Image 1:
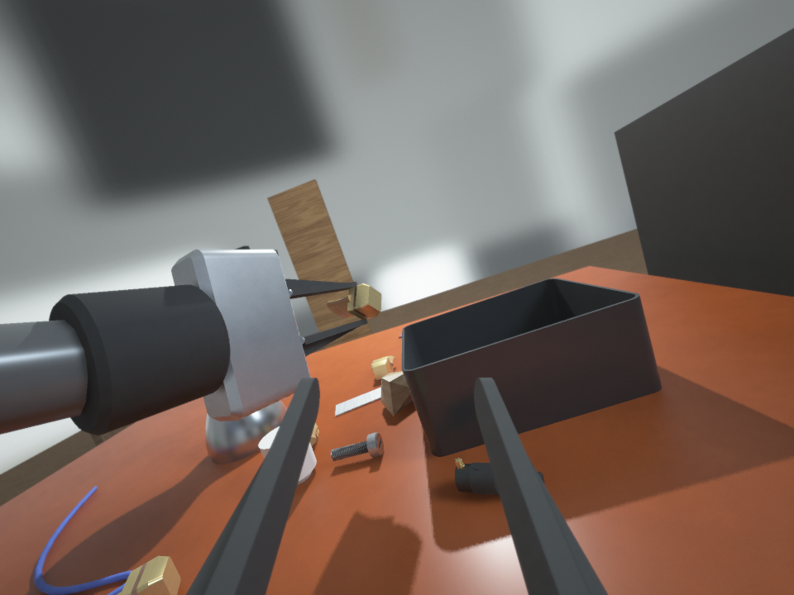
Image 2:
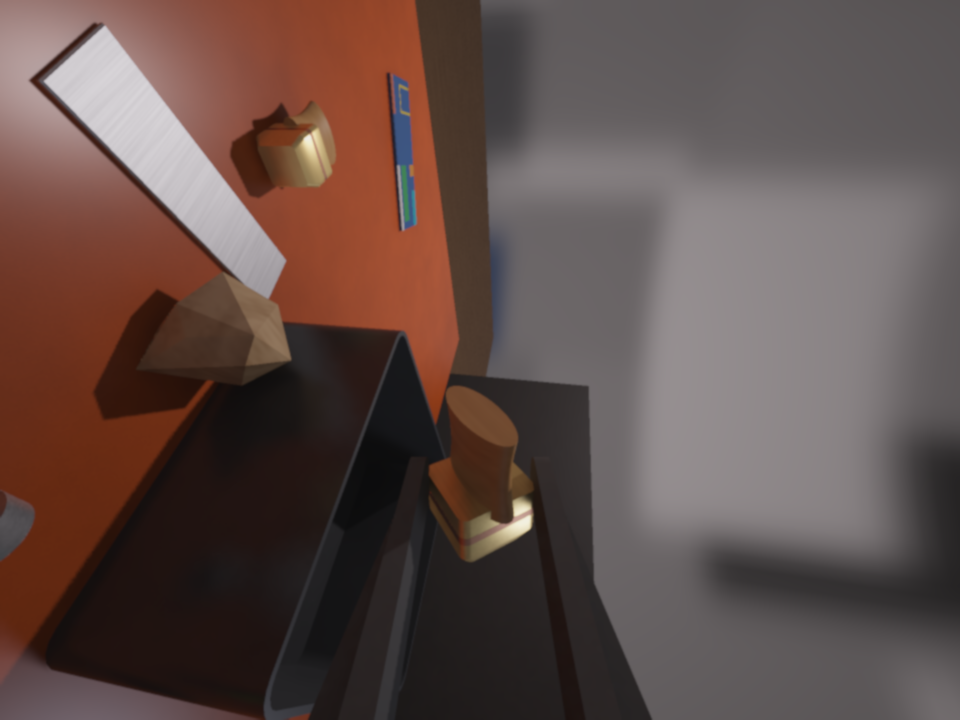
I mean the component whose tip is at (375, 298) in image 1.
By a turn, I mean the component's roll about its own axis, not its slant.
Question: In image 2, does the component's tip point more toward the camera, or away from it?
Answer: Away
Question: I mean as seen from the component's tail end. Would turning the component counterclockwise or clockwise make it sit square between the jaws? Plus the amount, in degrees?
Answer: Clockwise, 30 degrees
